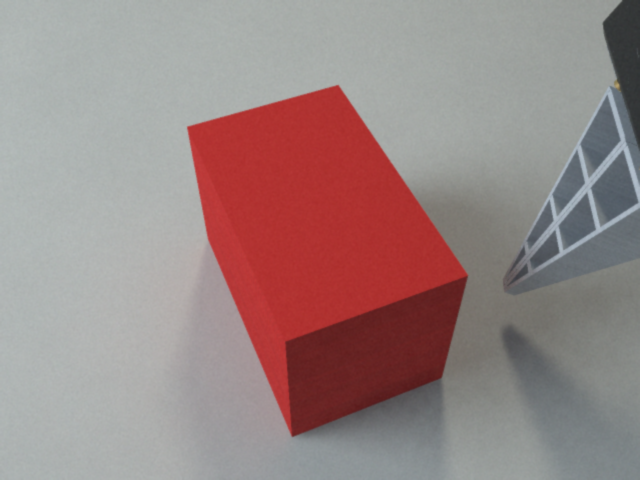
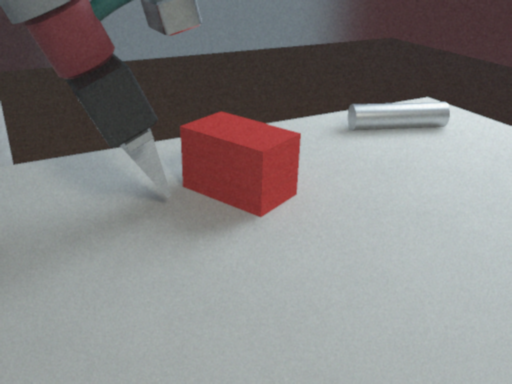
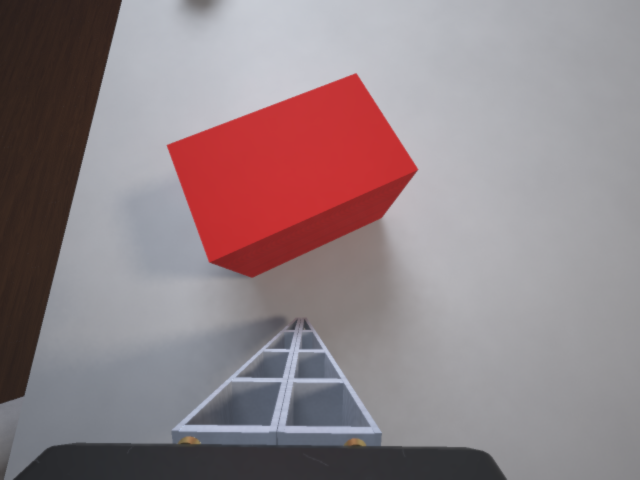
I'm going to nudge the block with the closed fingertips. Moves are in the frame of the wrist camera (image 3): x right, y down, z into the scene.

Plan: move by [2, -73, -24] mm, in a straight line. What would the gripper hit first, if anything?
The block

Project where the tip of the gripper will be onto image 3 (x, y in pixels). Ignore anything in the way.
[301, 171]
